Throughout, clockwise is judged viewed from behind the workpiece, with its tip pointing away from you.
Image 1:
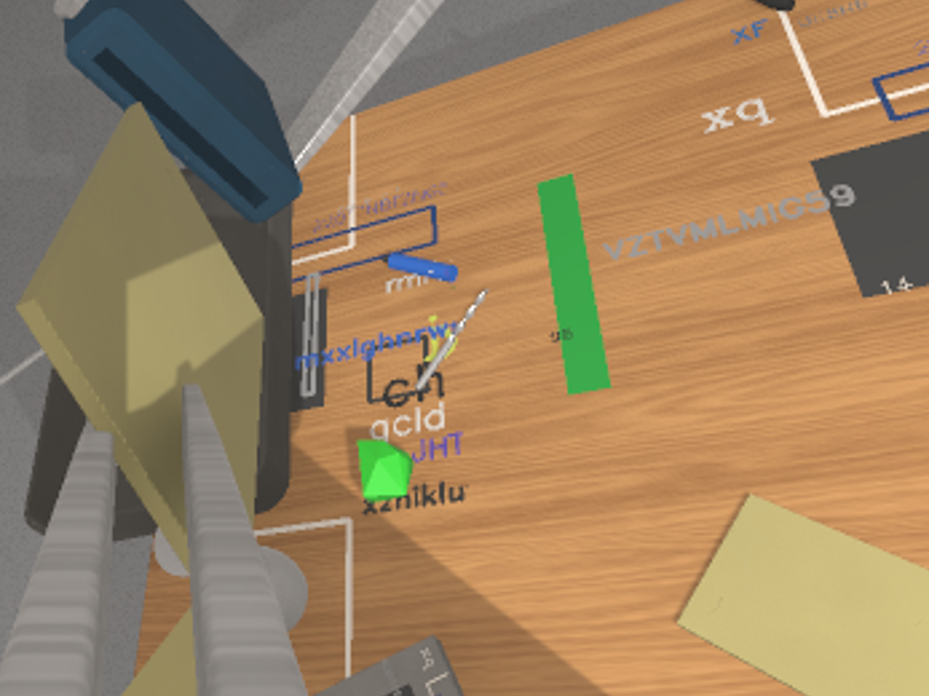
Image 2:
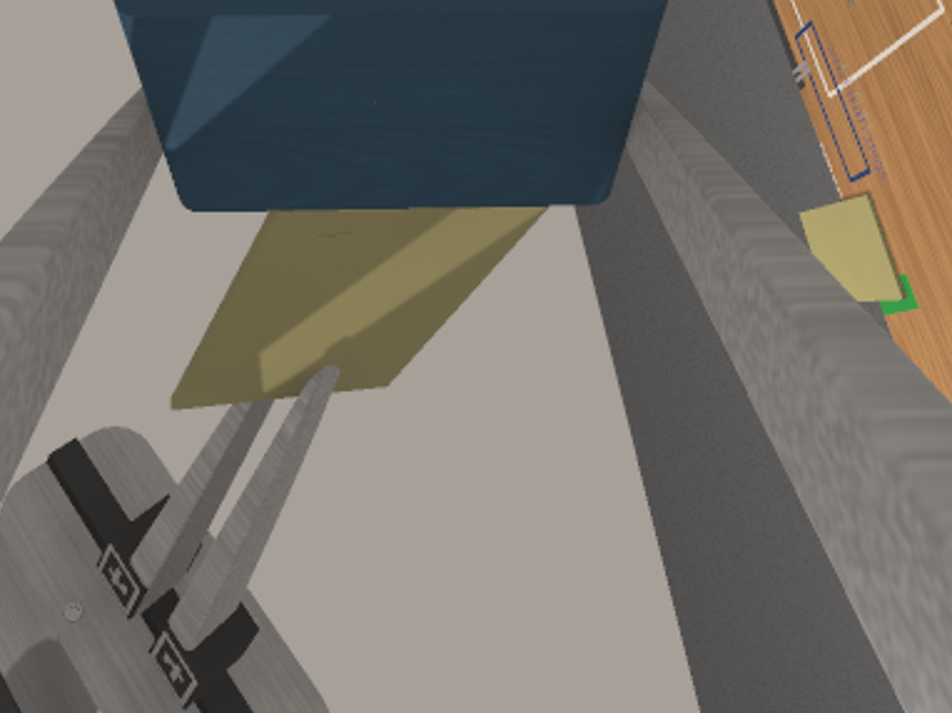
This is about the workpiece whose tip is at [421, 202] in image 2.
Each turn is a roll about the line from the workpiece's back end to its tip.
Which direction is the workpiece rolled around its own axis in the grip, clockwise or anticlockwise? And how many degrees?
Anticlockwise, 30°
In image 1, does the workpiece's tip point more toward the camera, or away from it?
Away
